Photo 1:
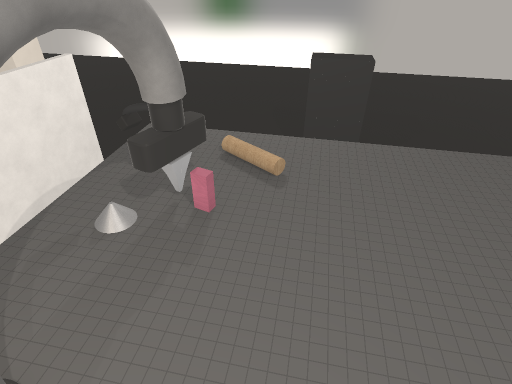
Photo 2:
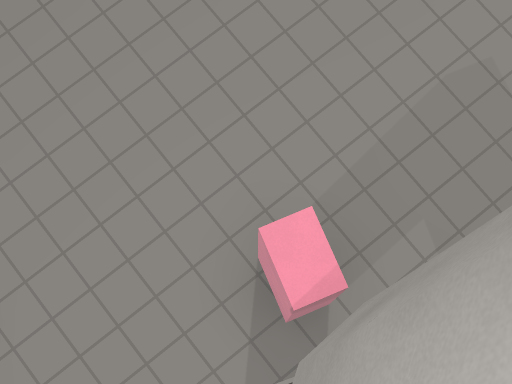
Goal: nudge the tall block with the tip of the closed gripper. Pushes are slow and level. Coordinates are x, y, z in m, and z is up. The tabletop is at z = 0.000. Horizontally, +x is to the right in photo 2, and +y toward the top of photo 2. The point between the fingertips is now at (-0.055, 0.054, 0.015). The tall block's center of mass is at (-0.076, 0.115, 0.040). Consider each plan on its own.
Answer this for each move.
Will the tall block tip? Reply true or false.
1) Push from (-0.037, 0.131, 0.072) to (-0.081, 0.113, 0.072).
true
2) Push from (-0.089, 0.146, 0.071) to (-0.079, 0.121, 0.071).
true
